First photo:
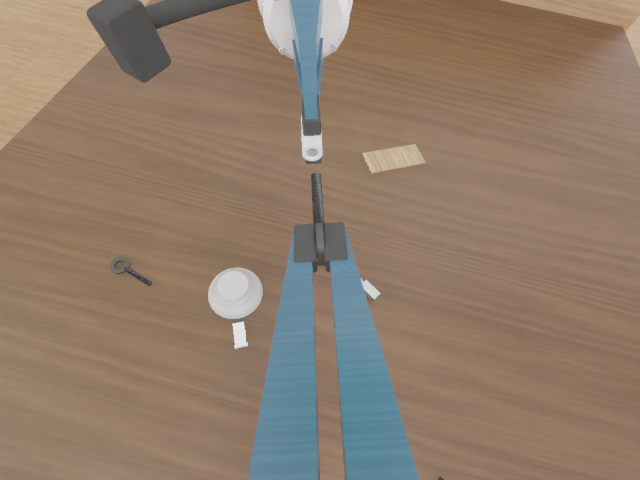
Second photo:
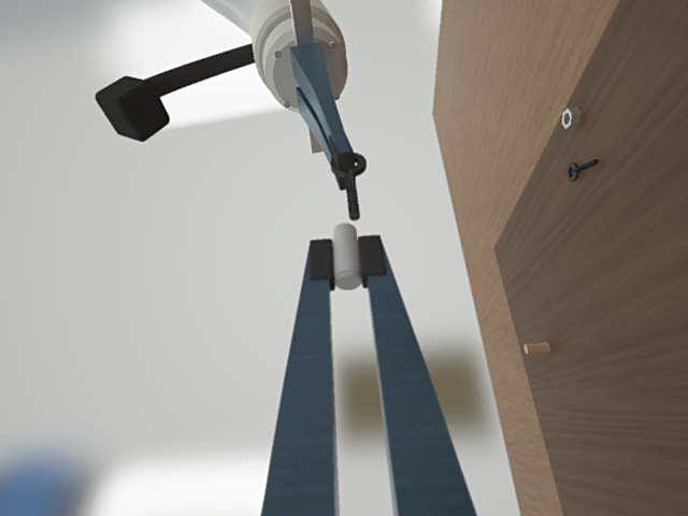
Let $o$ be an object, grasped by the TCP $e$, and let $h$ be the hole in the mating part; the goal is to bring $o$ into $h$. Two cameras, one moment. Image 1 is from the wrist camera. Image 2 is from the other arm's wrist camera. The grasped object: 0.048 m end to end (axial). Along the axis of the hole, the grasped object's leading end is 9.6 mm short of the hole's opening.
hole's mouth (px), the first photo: (312, 153)
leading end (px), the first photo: (315, 175)
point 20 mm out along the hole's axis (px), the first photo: (313, 185)
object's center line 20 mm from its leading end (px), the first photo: (317, 208)
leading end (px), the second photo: (354, 217)
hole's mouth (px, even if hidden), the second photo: (344, 232)
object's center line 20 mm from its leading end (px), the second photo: (351, 188)
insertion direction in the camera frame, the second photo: [0.05, 0.75, -0.65]
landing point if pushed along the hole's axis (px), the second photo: (356, 233)
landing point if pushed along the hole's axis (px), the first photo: (315, 160)

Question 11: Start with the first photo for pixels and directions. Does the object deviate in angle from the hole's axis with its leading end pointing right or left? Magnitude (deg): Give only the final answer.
0 deg

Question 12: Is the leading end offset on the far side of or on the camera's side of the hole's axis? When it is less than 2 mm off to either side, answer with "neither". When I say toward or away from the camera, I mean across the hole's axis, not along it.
far side

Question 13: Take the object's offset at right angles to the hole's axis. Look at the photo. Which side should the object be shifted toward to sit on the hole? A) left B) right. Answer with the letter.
A

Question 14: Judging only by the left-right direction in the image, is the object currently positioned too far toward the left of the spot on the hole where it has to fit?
No
